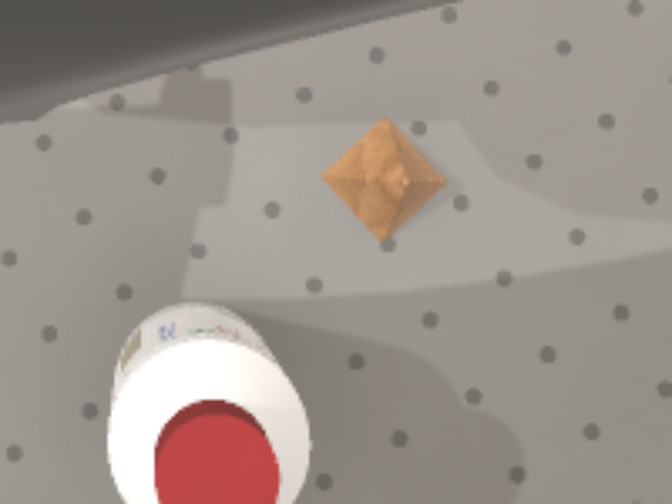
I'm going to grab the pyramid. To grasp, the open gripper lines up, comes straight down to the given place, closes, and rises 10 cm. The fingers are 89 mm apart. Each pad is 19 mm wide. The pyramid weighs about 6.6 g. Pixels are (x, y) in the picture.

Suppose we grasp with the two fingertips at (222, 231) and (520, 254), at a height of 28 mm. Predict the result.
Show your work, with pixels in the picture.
Way in: clear.
Between the pads: nothing. They close 4 mm to the side of it.
Answer: The fingers miss it, and close on air.
